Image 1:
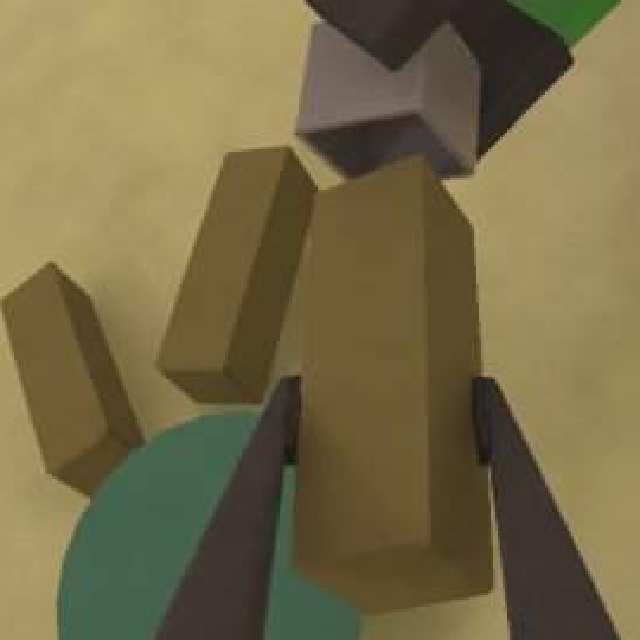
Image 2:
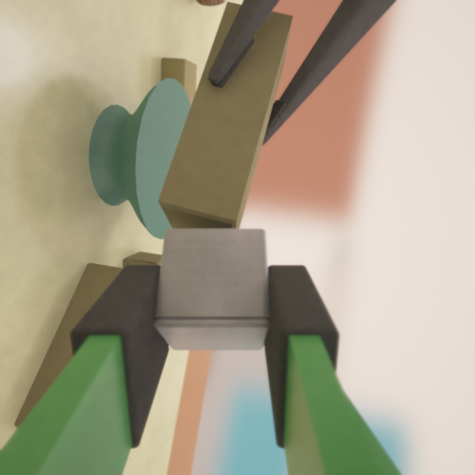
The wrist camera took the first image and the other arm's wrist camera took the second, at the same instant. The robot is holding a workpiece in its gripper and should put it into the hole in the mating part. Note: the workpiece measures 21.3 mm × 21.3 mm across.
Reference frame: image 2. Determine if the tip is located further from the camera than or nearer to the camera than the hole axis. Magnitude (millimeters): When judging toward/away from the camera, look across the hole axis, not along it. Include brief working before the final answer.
Image 2: tip at (199, 226), hole at (217, 251)
Image 1: tip at (395, 207), hole at (386, 153)
Let g be the gap along the axis, d the offset away from image 2's camera, and s the offset to the right in image 2
s ≈ -5.4 mm
In image 2 it looks 7.1 mm out along the axis: 0.89 g - 0.45 d - 0.01 s = 7.1
In image 1 it looks 2.6 mm across the axis (right is positive): -0.82 d - 0.57 s = 2.6
Solving: g = 8.2 mm, d = 0.6 mm
=> further, 0.6 mm

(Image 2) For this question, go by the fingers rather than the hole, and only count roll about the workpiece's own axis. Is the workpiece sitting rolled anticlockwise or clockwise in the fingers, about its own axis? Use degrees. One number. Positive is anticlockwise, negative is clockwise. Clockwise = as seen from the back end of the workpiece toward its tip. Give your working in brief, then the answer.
Across its tip, its midline runs from (167, 218) to (231, 234)
Square in the fingers, that would run from (173, 224) to (227, 229)
So it's rolled about 28° anticlockwise
=> 28

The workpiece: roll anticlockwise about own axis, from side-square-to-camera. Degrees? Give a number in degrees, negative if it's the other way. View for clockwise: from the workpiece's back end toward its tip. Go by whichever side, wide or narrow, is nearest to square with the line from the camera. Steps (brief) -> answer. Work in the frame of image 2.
Across its tip, its midline runs from (167, 218) to (231, 234)
Square to the camera, that would run from (166, 216) to (231, 236)
So it's rolled about 10° clockwise
=> -10

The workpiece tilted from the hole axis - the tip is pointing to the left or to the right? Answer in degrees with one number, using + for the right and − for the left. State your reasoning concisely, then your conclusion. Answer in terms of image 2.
Tip at (199, 226)
50 mm back along its center line: (242, 86)
If it were straight, that would be at (206, 106)
The difference has a component of 33.9 px to the right
At about 2.92 px/mm, that's 33.9 / 2.92 = 11.6 mm
Its back end leans asin(11.6 / 50) = 13° that way, so its tip points to the left
=> -13

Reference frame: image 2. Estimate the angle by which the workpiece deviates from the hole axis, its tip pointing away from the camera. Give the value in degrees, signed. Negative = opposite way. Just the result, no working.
14

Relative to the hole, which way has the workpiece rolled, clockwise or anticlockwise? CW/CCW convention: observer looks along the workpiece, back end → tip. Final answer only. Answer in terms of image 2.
anticlockwise

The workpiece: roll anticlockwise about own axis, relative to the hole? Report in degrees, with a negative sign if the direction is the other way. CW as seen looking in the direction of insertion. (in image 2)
3
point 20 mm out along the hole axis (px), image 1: (376, 255)
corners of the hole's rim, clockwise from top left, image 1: (301, 134), (417, 113), (468, 173), (361, 188)
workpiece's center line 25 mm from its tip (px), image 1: (395, 316)
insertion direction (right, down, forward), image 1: [0.08, -0.96, 0.25]
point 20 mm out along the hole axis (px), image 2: (219, 193)
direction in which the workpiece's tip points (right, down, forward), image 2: [-0.25, 0.93, -0.27]
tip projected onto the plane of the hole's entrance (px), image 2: (197, 252)
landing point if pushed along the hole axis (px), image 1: (399, 167)

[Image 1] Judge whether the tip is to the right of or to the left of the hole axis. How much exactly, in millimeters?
right, 2.5 mm
